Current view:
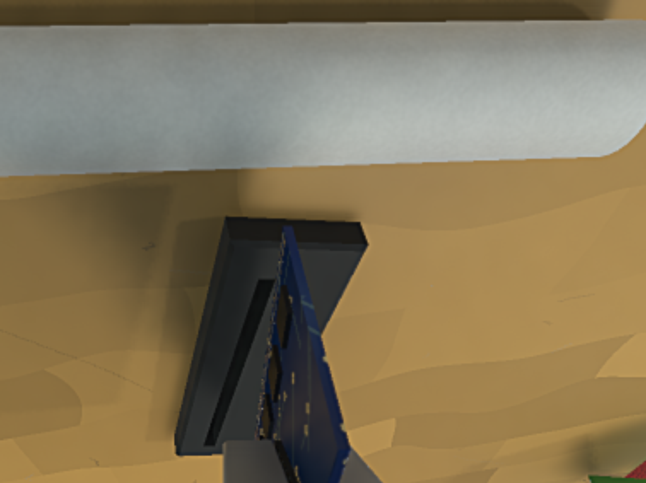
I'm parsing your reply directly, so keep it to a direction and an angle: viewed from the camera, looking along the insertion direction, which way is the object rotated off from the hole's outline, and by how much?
counterclockwise 7°
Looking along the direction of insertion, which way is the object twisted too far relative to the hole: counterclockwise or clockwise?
counterclockwise
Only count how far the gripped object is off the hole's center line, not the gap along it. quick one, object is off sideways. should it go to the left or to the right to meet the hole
to the left
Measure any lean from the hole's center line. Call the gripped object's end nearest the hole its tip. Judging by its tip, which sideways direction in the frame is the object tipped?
Right
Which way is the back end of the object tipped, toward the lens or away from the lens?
Toward the lens
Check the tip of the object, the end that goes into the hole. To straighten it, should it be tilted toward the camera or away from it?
Toward the camera
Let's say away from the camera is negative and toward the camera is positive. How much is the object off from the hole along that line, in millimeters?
+20.0 mm
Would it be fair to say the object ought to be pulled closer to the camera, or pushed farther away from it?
pushed
